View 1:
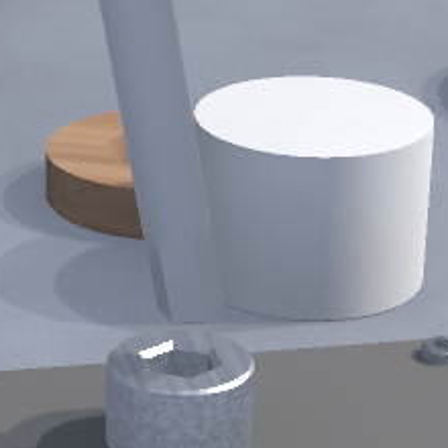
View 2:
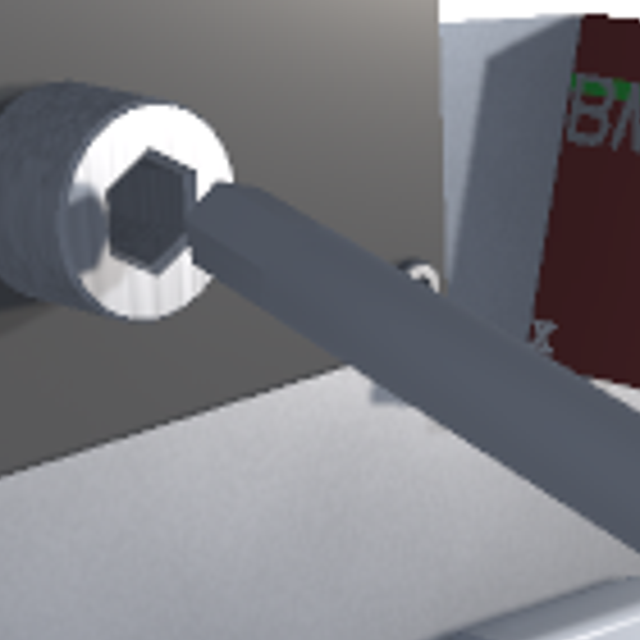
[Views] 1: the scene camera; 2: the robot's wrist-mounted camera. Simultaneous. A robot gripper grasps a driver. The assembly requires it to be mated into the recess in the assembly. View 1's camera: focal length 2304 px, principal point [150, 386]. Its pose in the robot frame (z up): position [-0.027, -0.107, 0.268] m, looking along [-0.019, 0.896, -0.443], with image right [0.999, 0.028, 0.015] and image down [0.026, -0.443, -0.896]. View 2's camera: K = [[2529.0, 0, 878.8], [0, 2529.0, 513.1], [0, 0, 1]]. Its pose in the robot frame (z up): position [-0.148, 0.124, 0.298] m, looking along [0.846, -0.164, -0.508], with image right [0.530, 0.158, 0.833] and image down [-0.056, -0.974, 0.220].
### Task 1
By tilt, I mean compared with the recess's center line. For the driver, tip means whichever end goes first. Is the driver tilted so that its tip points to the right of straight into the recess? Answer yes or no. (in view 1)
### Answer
yes
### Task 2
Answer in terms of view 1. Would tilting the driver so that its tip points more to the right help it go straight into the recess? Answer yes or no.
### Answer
no
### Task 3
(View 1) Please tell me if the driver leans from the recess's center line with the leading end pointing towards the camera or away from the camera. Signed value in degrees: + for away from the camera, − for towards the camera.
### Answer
11
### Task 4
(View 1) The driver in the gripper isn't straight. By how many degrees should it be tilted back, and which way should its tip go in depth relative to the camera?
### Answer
11°, tip toward the camera
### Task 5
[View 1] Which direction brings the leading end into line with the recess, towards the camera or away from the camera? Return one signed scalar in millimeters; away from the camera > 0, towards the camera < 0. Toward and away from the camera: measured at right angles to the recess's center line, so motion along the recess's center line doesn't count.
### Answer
-0.2
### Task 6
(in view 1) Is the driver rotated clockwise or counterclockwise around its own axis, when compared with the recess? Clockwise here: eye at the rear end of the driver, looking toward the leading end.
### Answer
Counterclockwise
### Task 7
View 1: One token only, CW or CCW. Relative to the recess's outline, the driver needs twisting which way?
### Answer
CW
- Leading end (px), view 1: [191, 309]
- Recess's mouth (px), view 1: [180, 359]
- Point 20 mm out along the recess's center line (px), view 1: [184, 178]
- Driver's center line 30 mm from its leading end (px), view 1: [145, 52]
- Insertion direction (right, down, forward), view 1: [-0.01, 0.90, 0.44]
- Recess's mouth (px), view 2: [153, 212]
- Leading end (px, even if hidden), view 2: [222, 223]
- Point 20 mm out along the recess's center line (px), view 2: [369, 262]
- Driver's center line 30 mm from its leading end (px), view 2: [491, 389]
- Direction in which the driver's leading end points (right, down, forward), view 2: [-0.69, -0.40, 0.60]
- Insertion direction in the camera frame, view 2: [-0.83, -0.22, 0.51]
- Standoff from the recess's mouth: 5.6 mm
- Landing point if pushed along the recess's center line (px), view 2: [165, 210]
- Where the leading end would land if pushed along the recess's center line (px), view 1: [190, 358]
